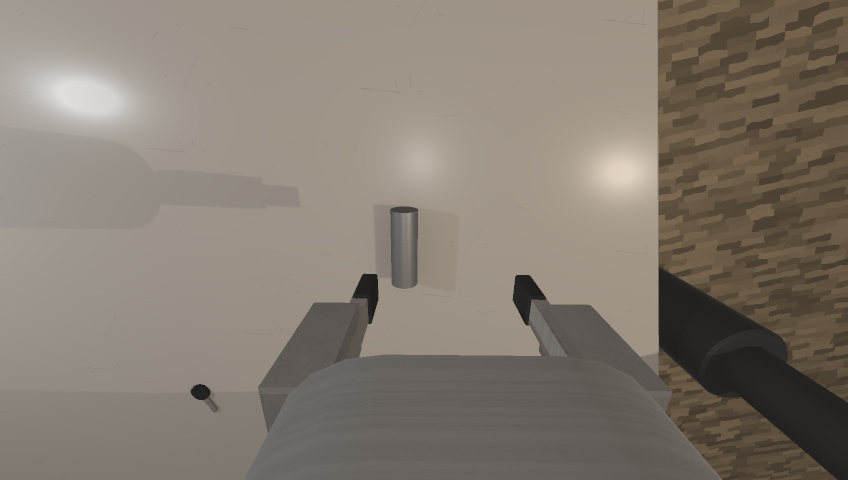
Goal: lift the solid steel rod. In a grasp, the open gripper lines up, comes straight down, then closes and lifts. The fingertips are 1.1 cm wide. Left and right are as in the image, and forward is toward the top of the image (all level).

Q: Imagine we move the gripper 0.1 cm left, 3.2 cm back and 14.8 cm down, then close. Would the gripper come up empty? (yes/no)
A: yes

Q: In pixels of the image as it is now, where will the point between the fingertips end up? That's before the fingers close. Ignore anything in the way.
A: (435, 244)

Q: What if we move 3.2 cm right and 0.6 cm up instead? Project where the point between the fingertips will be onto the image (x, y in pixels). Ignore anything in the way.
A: (515, 293)

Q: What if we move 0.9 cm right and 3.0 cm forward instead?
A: (466, 226)
